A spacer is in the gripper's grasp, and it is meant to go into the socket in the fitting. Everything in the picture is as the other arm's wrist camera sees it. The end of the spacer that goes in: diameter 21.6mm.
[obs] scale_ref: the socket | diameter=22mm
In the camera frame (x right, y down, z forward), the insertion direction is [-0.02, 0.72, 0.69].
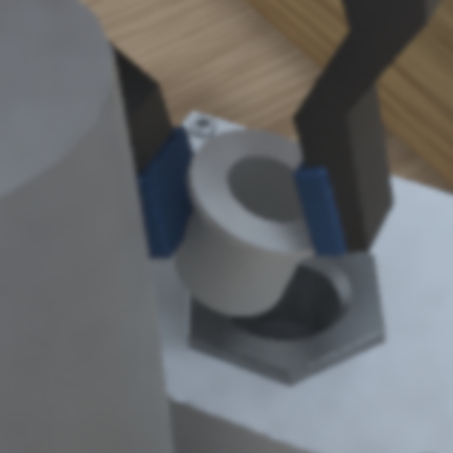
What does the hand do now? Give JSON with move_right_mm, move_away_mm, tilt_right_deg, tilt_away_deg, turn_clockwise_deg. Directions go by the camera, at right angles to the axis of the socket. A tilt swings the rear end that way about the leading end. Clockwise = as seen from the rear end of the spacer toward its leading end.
{"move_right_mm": 10.3, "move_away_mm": -0.8, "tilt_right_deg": -18, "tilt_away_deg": 6, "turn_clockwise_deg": 0}
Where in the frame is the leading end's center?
(229, 270)
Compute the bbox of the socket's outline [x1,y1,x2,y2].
[226, 255, 340, 333]
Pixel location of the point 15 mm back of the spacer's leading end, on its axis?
(254, 219)
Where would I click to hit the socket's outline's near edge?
(284, 333)
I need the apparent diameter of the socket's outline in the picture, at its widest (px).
114 px
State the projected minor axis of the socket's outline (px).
78 px
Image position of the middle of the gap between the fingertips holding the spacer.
(260, 229)
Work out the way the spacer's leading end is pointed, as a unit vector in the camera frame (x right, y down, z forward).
[-0.34, 0.60, 0.72]
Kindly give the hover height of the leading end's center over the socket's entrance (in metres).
0.005 m
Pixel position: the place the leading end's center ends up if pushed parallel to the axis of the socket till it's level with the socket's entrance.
(229, 290)
